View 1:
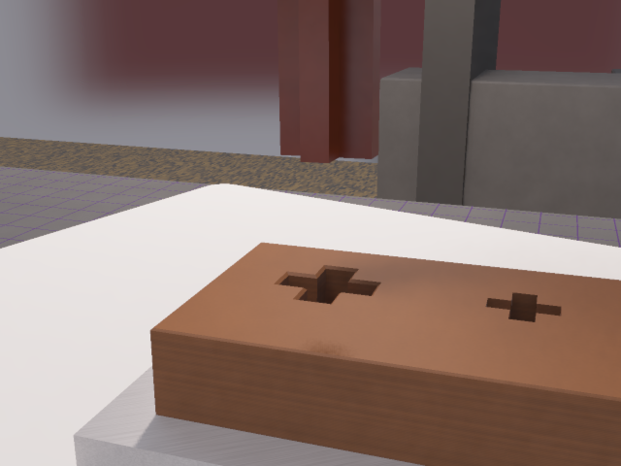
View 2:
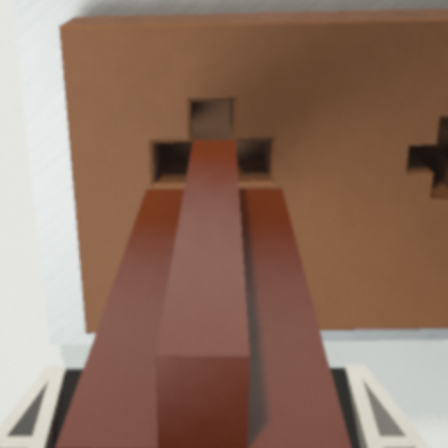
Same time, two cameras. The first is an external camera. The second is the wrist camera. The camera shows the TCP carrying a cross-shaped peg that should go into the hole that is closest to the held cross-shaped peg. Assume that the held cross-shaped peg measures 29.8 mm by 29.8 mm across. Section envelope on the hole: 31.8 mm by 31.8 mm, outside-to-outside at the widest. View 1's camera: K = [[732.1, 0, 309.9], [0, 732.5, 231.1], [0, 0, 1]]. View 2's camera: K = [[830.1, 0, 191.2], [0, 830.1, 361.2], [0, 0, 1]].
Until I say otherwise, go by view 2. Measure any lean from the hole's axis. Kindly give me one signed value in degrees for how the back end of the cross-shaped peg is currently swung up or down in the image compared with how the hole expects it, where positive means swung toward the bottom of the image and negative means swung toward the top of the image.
-1.7°
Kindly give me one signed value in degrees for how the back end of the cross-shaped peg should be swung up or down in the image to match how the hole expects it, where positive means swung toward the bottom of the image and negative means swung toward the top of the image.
+1.7°
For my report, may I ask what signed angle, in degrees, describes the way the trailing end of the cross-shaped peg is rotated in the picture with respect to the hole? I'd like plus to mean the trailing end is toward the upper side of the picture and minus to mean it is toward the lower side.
+1.7°
